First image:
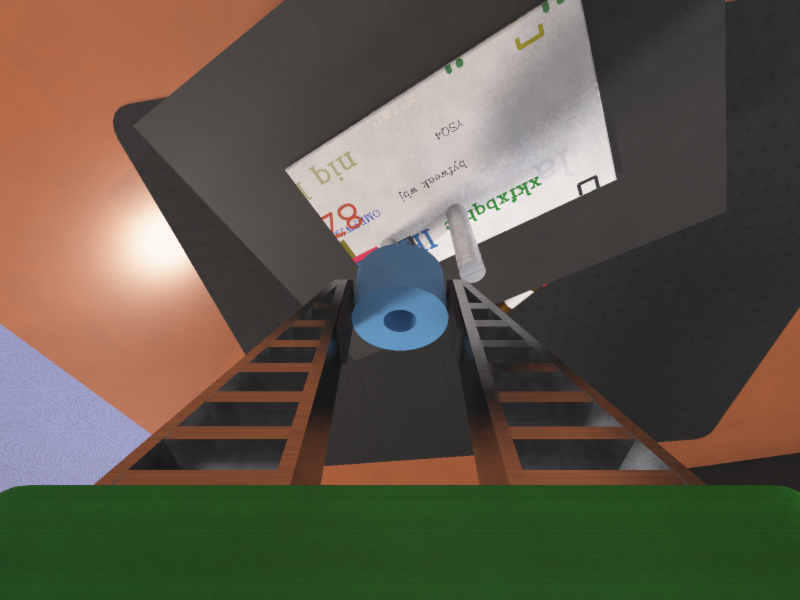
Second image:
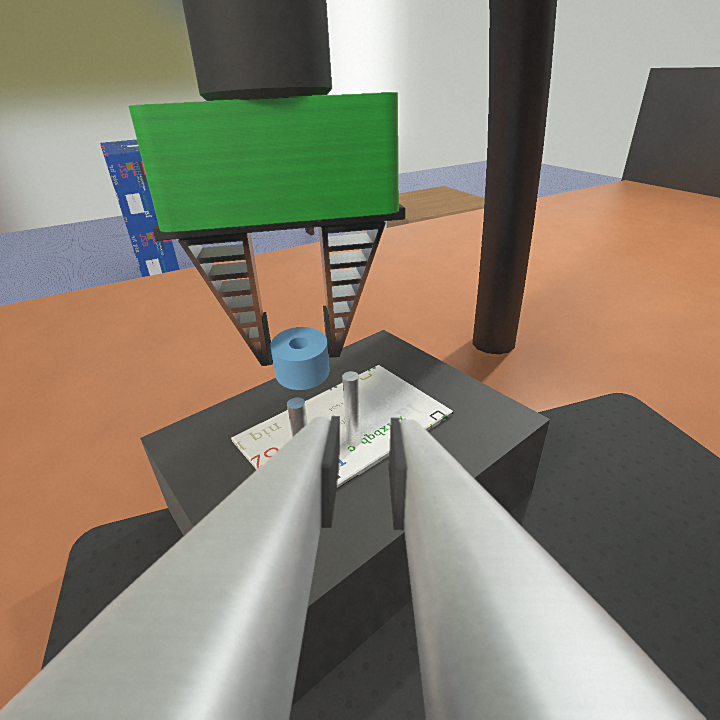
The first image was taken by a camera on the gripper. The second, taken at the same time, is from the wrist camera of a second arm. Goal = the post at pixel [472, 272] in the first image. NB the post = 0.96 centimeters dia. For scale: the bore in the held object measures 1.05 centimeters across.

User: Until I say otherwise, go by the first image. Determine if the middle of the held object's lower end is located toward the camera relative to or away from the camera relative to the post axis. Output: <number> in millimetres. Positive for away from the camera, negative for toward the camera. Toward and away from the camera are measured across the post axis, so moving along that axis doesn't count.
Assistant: -6
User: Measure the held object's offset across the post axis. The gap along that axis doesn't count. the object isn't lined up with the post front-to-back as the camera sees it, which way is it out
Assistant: forward, toward the camera
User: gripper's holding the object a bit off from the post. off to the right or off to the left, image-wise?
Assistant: to the left
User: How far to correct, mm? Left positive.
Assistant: -26 mm
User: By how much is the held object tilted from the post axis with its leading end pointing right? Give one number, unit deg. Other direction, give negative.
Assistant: 1
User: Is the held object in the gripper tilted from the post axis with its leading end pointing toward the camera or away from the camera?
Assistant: Toward
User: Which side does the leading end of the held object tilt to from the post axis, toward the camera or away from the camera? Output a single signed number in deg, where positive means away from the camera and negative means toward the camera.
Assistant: -6
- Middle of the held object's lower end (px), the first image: (400, 278)
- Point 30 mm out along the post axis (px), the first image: (487, 327)
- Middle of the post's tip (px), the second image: (350, 376)
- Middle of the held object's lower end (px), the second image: (302, 371)
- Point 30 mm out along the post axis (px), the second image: (347, 330)
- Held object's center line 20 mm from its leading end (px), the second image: (298, 343)
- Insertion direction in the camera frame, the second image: [0.04, 0.84, 0.54]
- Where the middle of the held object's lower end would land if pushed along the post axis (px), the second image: (303, 380)
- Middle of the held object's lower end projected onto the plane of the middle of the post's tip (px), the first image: (400, 268)
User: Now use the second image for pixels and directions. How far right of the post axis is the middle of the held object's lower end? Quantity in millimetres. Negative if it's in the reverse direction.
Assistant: -27
